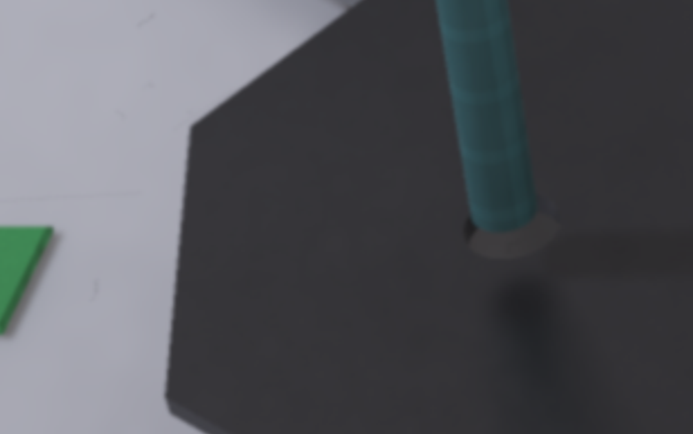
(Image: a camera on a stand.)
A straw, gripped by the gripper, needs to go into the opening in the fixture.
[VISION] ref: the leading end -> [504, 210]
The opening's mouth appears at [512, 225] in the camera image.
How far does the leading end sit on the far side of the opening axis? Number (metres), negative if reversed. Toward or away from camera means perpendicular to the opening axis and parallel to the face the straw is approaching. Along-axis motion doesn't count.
-0.0061
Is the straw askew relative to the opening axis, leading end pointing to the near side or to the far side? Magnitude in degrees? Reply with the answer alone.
near side, 1 degree
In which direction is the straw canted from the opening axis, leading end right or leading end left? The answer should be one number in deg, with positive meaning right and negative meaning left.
-2
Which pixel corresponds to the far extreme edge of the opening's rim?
[506, 194]
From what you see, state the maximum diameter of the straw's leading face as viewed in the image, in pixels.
67 px
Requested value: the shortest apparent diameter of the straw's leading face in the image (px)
42 px
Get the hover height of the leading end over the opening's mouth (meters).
0.0080 m
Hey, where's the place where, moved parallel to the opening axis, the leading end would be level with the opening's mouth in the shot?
[513, 256]
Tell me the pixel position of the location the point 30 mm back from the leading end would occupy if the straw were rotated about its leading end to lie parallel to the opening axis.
[469, 30]
